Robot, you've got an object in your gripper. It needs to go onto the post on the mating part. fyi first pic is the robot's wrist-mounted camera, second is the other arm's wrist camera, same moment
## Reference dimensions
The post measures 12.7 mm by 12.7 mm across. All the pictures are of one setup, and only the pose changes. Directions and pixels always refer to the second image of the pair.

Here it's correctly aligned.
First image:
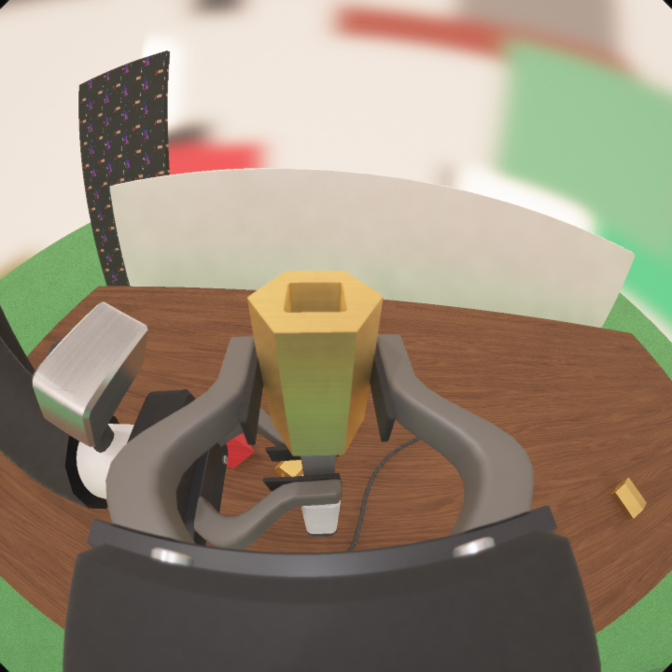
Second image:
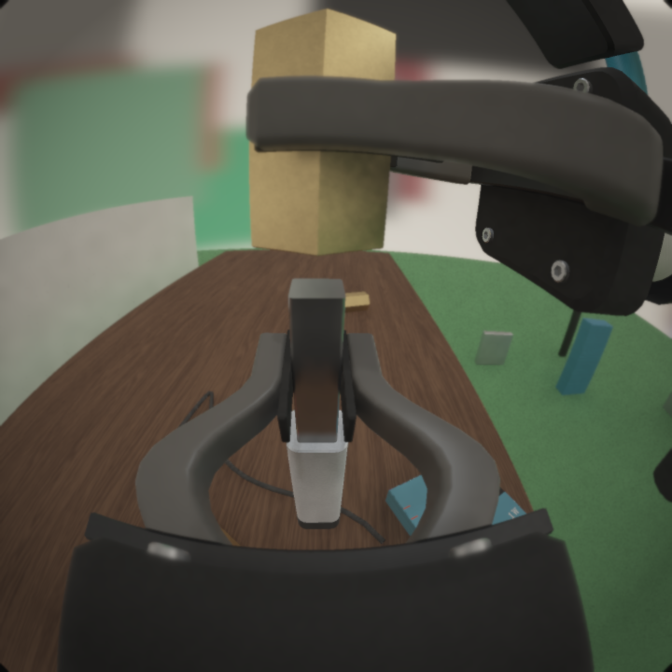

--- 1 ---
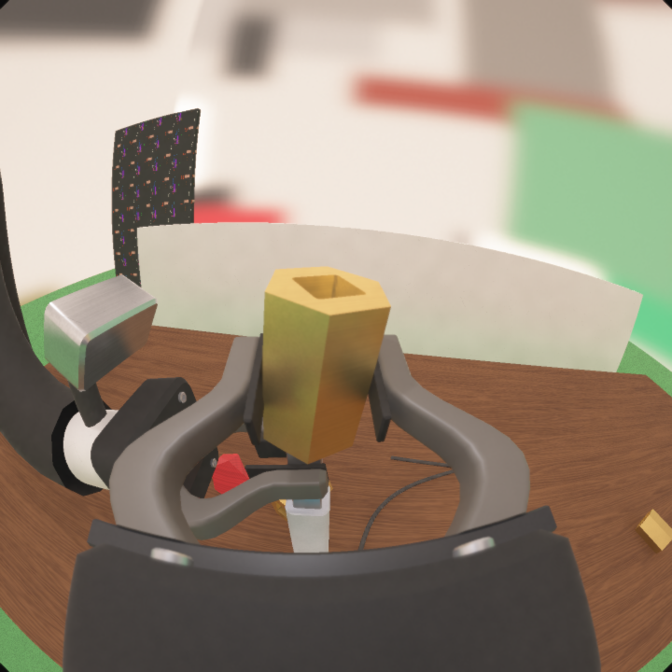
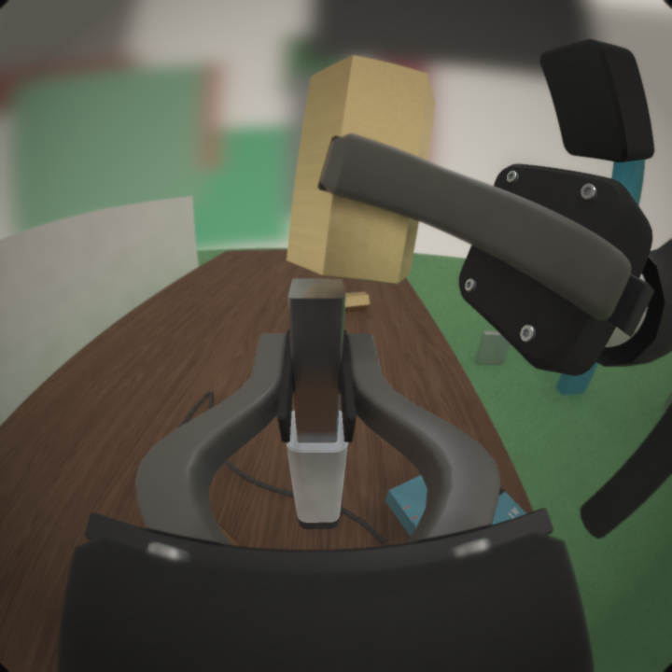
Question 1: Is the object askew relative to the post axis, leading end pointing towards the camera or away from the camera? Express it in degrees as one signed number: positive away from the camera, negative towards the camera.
-7
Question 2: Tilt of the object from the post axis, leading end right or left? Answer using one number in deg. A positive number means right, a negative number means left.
-5
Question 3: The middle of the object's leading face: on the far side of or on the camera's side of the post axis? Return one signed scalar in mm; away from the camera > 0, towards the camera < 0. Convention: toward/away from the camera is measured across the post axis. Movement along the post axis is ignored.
+2.9

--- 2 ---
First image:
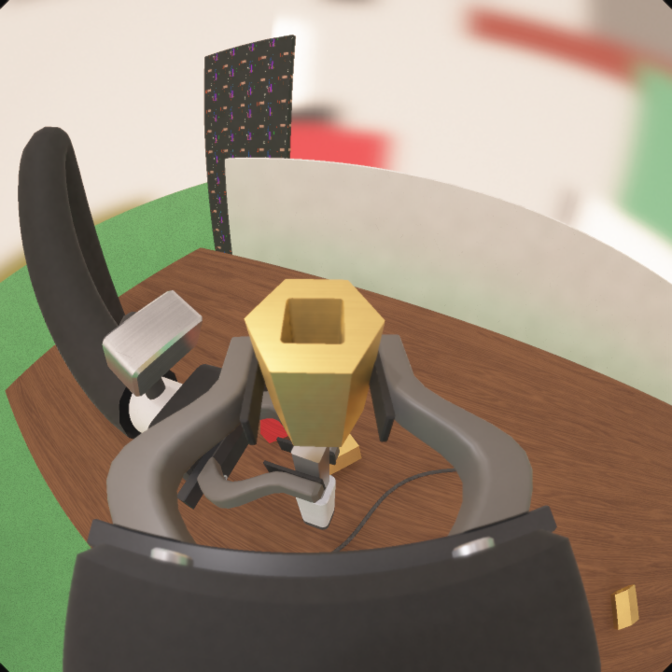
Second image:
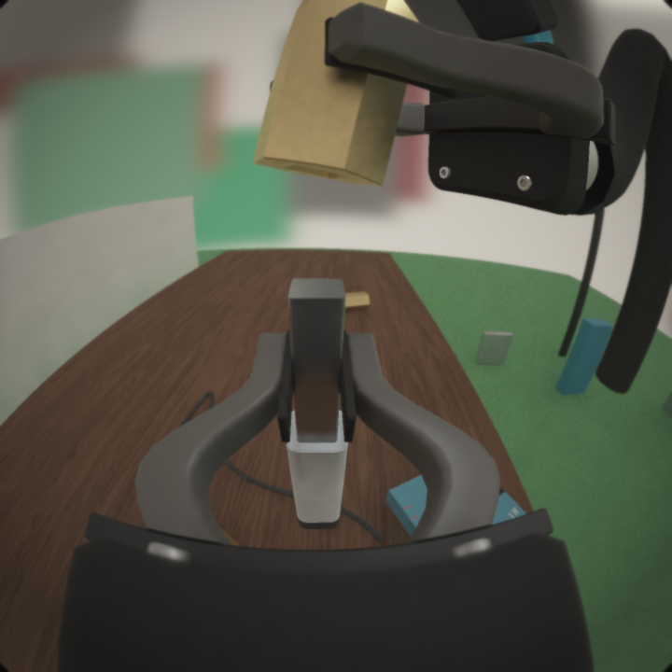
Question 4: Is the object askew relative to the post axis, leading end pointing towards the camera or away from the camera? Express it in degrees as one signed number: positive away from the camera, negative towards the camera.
-4
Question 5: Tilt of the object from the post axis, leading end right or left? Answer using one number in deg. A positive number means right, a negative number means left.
-10
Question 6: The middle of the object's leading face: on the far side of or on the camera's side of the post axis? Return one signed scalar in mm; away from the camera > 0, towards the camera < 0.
+4.1

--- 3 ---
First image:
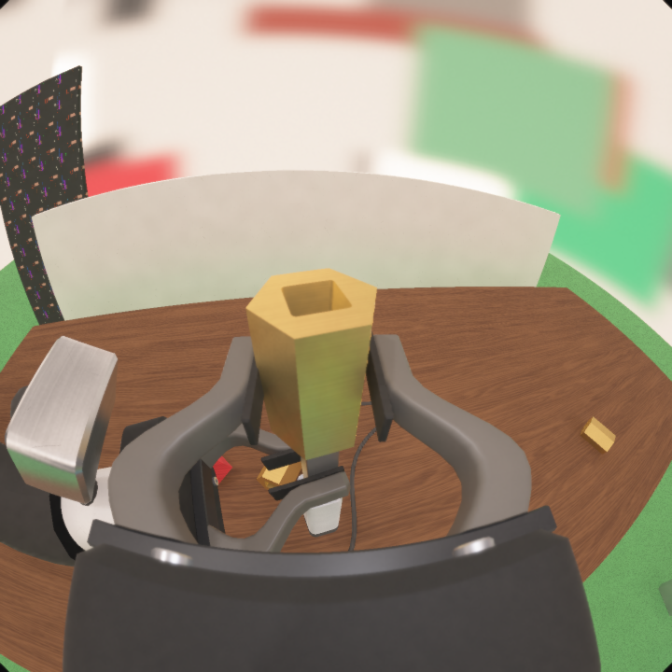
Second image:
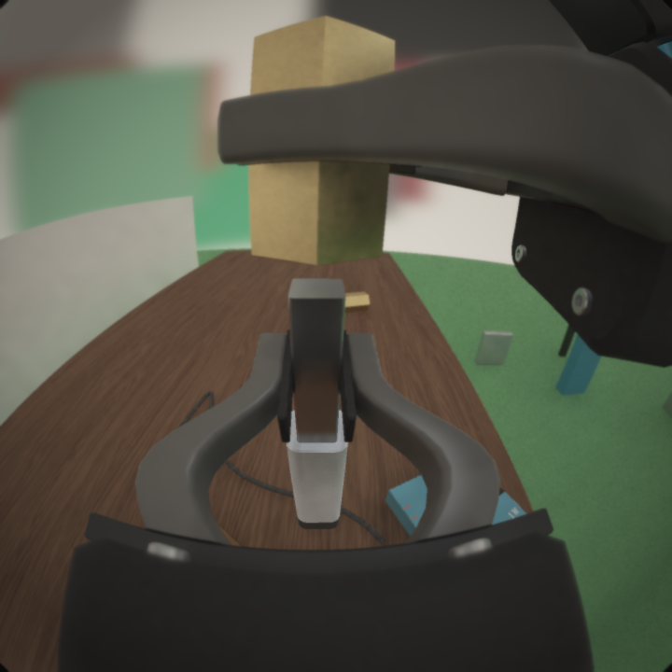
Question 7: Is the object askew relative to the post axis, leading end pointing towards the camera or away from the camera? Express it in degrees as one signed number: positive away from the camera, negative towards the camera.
0
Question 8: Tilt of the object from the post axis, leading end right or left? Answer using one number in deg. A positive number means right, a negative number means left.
0
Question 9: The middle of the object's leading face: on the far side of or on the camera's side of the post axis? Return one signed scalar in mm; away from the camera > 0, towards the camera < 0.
-0.1

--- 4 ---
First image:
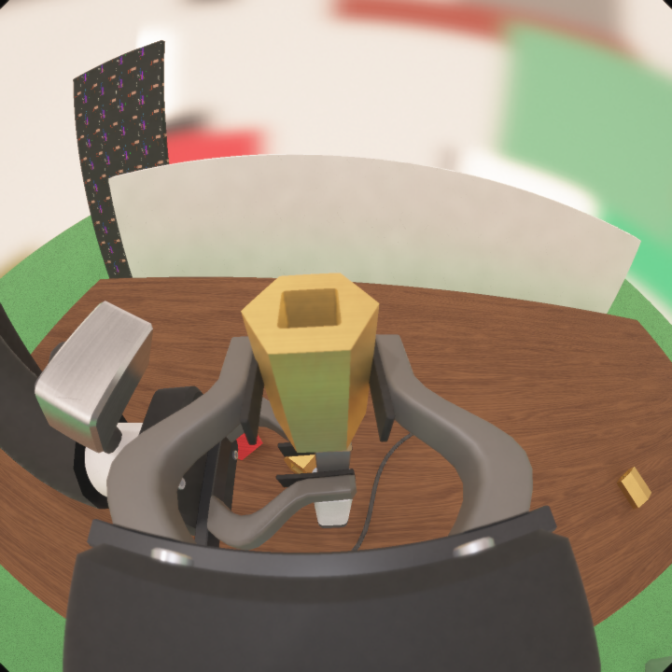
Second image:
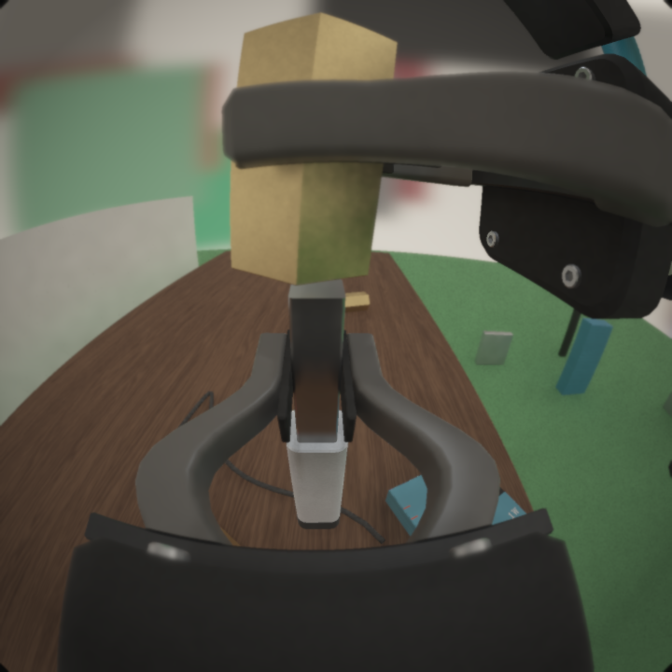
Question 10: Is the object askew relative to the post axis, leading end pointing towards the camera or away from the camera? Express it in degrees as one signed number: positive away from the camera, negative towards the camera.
+2
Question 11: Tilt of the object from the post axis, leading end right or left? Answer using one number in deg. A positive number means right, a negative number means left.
-3
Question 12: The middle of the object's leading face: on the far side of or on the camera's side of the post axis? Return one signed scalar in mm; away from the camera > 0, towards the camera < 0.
-3.7
